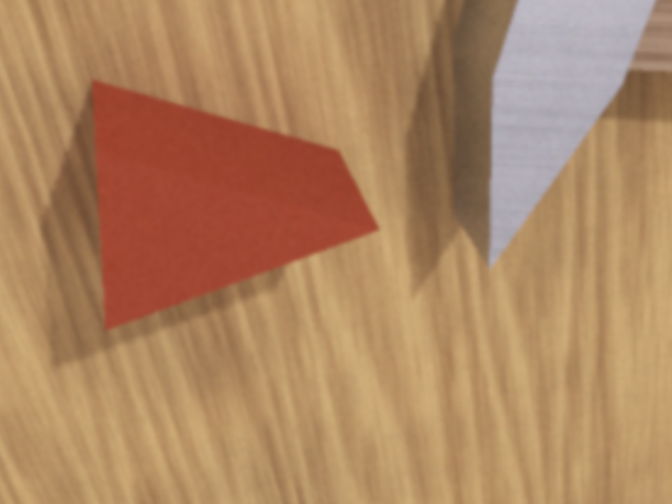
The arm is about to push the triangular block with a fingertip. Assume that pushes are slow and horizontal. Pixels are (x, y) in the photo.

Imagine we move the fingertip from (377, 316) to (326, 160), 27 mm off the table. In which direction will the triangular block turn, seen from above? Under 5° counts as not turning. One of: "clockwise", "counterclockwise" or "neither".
counterclockwise
